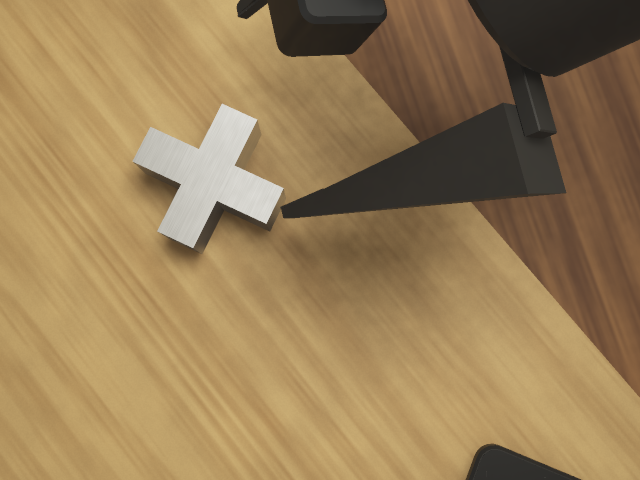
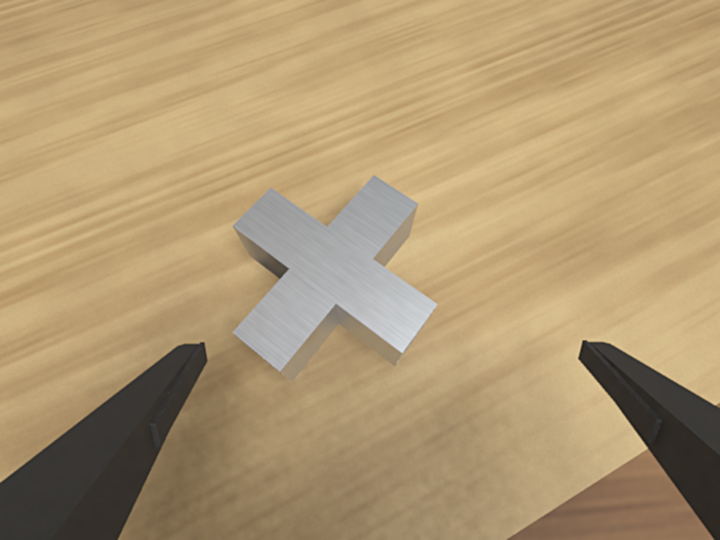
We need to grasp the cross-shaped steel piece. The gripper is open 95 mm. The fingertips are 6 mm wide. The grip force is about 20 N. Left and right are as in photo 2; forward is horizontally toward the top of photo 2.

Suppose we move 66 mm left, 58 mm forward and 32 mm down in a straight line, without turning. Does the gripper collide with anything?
Yes.
